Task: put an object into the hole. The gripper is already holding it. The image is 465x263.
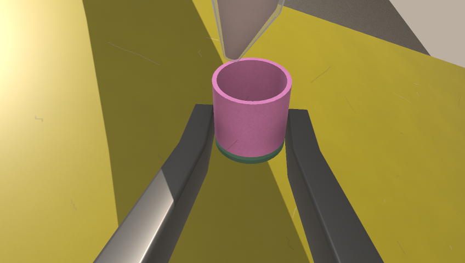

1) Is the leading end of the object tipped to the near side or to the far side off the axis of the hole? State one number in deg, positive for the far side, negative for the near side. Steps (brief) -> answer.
If it were straight, the object would be seen about 58° from end-on
It's seen about 60° from end-on
Its rear end leans 60 - 58 = 2° to the far side, so its leading end points to the near side
Answer: -2
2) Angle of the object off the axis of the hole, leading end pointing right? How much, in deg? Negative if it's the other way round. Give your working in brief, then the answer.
Leading end at (231, 57)
20 mm back along its center line: (244, 7)
If it were straight, that would be at (231, 6)
The difference has a component of 13.4 px right
At about 2.96 px/mm, that's 13.4 / 2.96 = 4.5 mm
Its rear end leans asin(4.5 / 20) = 13° that way, so its leading end points left
Answer: -13
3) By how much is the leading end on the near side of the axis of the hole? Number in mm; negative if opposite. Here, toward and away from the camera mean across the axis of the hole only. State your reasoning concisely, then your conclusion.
Leading end at (231, 57), hole at (251, 79)
Gap along the axis ≈ 5.1 mm
Pushed straight in, it lands at (231, 69)
Its miss has a component of 9.9 px to the far side
Scale that way ≈ 1.51 px/mm
Offset = 9.9 / 1.51 = 6.6 mm
Answer: -6.6
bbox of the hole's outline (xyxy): [216, 60, 287, 101]
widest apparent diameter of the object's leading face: 16 px
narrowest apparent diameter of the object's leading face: 8 px
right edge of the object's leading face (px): (239, 59)
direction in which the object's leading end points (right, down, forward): [-0.22, 0.72, 0.65]
